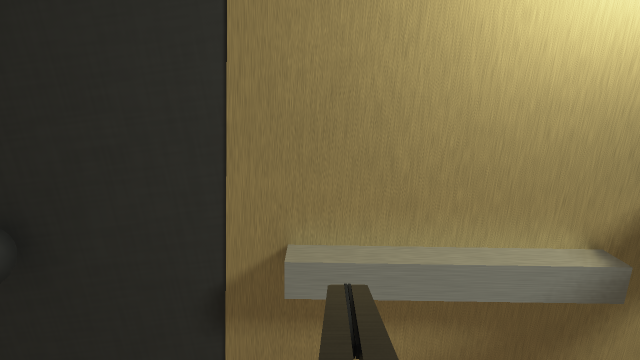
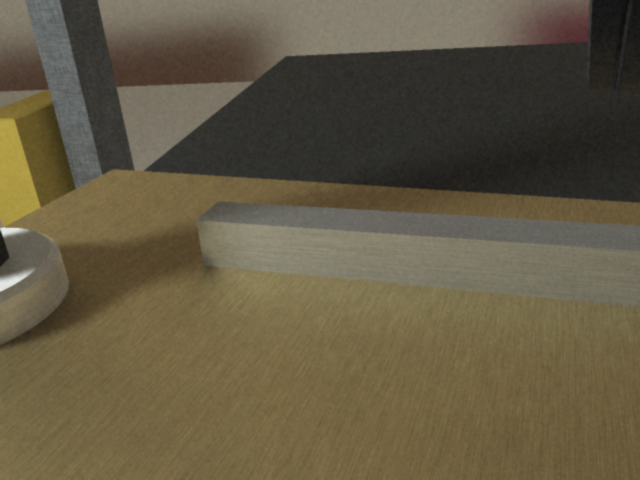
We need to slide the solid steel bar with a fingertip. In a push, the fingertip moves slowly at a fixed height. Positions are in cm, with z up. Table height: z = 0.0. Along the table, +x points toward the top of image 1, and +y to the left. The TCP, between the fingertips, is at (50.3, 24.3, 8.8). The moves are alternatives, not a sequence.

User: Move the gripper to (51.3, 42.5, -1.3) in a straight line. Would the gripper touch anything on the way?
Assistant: Yes

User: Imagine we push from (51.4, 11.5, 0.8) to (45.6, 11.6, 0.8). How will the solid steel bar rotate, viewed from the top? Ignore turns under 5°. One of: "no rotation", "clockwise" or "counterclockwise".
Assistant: clockwise

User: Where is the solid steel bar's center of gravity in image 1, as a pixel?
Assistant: (449, 273)

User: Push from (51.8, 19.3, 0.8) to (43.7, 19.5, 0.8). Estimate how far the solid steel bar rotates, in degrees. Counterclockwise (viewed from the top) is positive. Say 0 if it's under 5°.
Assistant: 26

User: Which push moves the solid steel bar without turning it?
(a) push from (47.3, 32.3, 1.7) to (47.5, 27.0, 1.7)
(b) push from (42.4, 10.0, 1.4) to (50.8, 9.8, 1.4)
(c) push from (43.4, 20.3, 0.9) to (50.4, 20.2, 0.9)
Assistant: (a)
